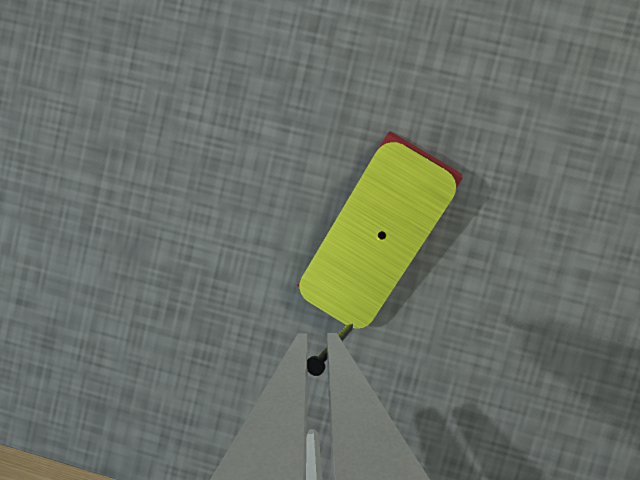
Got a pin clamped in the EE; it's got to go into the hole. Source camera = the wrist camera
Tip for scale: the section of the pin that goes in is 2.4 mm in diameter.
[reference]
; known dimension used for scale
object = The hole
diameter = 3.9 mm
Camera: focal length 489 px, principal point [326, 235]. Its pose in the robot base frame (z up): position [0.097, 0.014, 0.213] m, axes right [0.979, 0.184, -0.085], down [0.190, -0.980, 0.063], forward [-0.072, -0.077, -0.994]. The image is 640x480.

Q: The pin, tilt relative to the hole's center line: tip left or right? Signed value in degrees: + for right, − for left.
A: 12

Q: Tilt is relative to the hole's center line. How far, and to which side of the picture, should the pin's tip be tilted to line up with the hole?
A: 12° to the left

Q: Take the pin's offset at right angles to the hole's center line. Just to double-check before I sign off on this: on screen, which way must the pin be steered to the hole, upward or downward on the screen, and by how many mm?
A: Upward, 16 mm

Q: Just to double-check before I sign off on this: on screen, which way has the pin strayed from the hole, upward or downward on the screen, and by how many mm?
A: Downward, 16 mm

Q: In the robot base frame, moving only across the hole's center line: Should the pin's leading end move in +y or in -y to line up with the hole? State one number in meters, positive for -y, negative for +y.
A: -0.017

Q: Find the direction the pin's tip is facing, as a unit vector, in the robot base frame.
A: [0.26, 0.19, -0.95]

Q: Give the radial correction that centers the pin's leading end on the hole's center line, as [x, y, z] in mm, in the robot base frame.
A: [2.6, 16.7, 2.6]

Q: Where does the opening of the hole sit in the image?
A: [381, 235]

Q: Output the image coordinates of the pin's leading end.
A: [352, 324]

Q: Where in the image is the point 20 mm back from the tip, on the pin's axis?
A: [329, 349]

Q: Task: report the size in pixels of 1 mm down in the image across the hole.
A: 2.3

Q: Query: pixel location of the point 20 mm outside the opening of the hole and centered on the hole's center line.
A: [379, 245]

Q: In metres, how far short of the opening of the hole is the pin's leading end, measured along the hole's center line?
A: Unclear when looking along the axis: probably 0.052 to 0.074 m. A look from the side would help.

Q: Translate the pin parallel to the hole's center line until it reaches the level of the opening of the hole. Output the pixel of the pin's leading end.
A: [368, 271]

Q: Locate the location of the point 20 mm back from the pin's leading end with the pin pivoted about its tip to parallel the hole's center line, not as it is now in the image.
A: [344, 350]
